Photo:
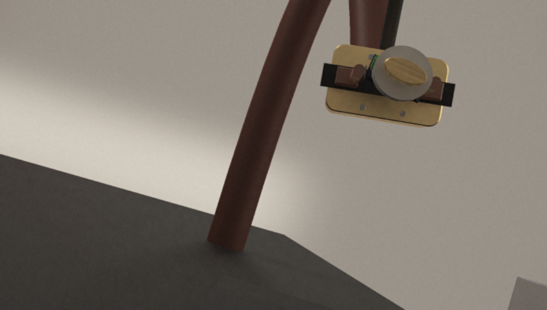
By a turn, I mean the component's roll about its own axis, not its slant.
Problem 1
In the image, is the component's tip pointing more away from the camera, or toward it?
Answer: toward

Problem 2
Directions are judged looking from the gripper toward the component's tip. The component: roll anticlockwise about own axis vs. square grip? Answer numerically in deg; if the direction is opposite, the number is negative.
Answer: 15.7

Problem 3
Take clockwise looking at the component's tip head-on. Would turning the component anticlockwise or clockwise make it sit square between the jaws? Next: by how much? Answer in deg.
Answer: anticlockwise, 15.7°
